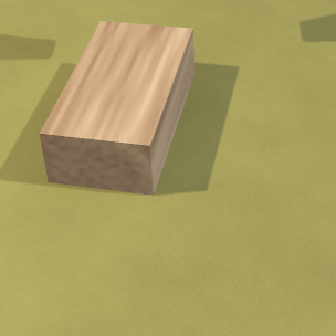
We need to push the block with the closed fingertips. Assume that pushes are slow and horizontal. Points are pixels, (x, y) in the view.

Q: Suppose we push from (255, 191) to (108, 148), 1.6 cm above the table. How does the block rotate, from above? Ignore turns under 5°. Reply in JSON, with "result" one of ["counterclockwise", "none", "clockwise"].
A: {"result": "clockwise"}
